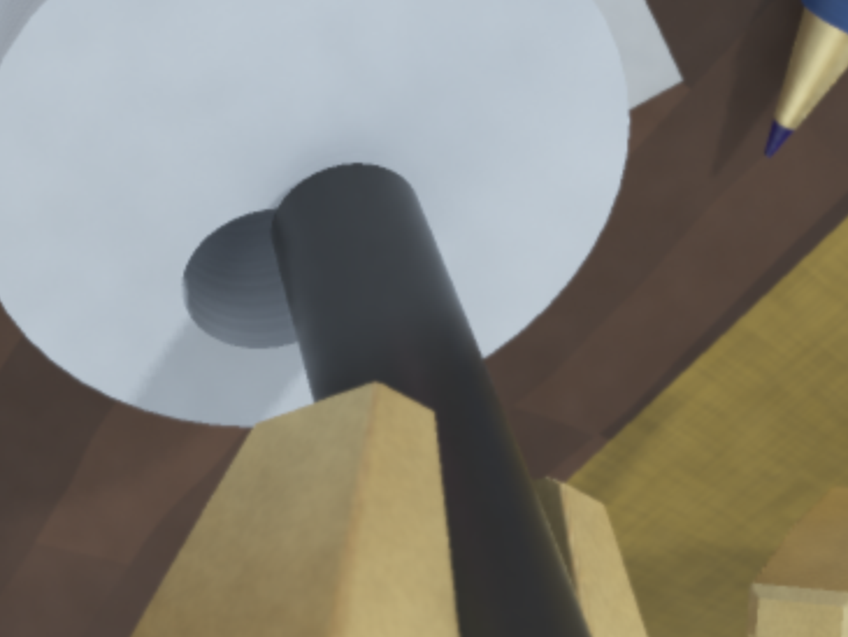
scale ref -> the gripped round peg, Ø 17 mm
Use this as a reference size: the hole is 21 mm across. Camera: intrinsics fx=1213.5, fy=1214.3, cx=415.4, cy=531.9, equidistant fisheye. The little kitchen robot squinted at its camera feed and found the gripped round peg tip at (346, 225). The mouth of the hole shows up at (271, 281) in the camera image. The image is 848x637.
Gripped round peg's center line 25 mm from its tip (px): (398, 382)
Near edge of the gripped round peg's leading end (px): (332, 166)
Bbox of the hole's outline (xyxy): [181, 208, 360, 348]
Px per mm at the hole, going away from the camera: 6.6
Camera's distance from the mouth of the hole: 14.1 cm
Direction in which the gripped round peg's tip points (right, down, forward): [-0.24, -0.78, 0.58]
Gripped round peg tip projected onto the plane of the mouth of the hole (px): (344, 218)
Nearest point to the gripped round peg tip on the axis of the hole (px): (273, 288)
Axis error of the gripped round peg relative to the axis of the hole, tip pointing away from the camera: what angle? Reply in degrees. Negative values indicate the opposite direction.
-1
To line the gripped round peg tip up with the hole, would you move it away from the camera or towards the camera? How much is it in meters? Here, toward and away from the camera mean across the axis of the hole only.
Away, 0.0061 m
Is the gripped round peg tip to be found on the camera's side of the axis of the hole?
Yes
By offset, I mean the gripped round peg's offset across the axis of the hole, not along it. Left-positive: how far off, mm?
-9.8 mm
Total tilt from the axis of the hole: 1°
